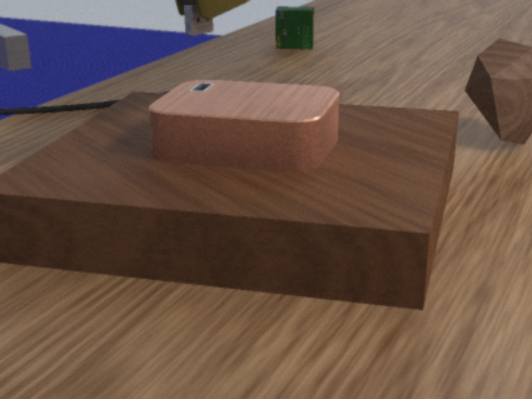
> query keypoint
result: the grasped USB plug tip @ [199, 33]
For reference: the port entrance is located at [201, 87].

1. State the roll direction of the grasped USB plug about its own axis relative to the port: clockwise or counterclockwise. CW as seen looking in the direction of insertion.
Clockwise

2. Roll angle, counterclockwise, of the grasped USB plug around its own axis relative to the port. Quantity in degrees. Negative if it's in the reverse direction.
-25

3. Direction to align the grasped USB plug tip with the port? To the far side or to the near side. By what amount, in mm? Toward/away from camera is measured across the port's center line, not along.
Far side, 0.1 mm

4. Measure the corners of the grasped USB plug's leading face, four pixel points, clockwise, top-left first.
[185, 34], [205, 30], [213, 31], [193, 36]

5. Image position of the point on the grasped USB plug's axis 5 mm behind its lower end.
[198, 20]

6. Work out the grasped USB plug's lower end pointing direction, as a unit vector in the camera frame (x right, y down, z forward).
[0.01, 0.89, 0.46]

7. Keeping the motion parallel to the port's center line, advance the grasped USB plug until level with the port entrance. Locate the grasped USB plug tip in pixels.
[201, 87]
